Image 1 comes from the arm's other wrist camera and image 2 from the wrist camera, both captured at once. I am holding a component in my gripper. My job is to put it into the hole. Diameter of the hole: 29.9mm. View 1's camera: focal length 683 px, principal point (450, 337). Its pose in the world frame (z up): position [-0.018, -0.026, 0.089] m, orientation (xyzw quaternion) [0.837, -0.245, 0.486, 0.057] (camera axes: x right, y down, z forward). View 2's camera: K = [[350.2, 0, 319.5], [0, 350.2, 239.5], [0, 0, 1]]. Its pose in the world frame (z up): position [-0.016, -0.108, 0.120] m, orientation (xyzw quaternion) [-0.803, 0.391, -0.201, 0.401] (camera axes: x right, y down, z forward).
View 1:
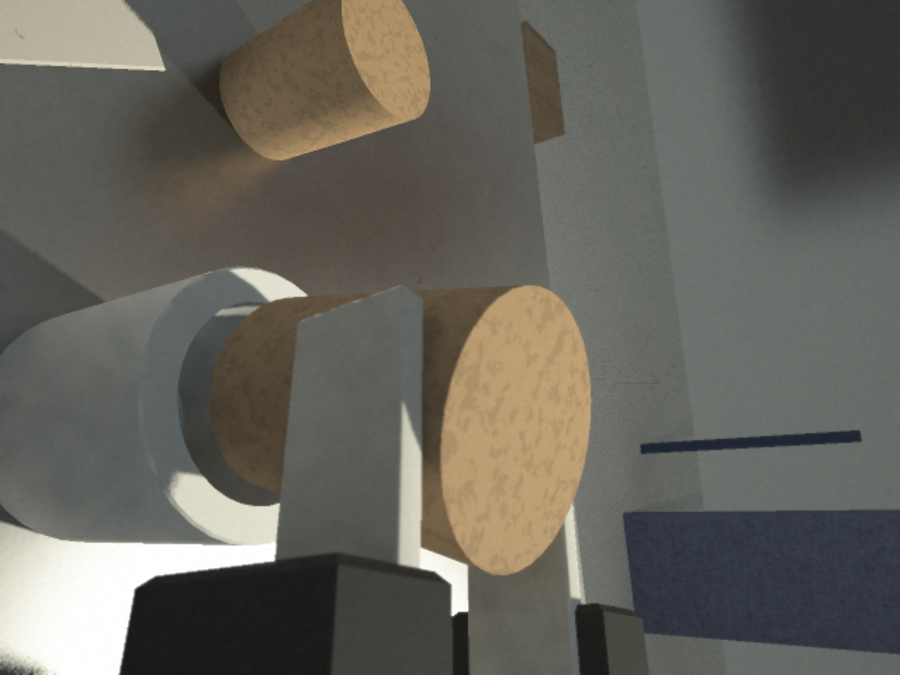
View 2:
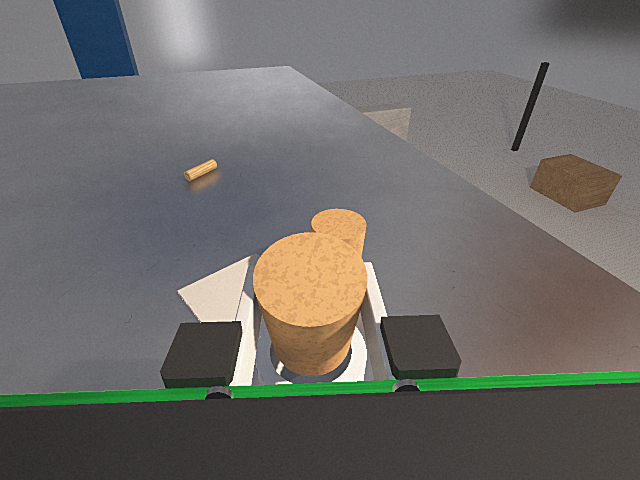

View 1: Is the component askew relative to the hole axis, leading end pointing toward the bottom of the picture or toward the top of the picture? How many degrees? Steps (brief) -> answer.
Leading end at (293, 392)
30 mm back along its center line: (462, 418)
If it were straight, that would be at (472, 368)
The difference has a component of 48.1 px toward the bottom of the picture
At about 8.4 px/mm, that's 48.1 / 8.4 = 5.7 mm
Its rear end leans asin(5.7 / 30) = 11° that way, so its leading end points toward the top of the picture
Final answer: 11° up
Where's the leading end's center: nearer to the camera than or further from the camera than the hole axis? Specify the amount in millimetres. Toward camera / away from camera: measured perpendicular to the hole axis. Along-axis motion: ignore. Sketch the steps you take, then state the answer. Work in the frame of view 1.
View 1: leading end at (293, 392), hole at (265, 401)
View 2: leading end at (311, 337), hole at (310, 348)
Let g be the gap along the axis, d the offset away from view 1's camera, and s the offset downward in view 1
s ≈ -0.8 mm
In view 1 it looks 4.0 mm out along the axis: 0.68 g + 0.73 d = 4.0
In view 2 it looks 0.4 mm across the axis (right is positive): 0.91 d + 0.41 s = 0.4
Solving: g = 5.0 mm, d = 0.8 mm
Final answer: 0.8 mm further
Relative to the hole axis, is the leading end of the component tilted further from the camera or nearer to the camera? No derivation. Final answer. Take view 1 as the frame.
further
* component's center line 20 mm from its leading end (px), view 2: (311, 309)
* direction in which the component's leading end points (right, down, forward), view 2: [-0.01, 0.66, 0.75]
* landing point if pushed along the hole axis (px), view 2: (311, 346)
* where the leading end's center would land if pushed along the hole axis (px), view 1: (269, 396)
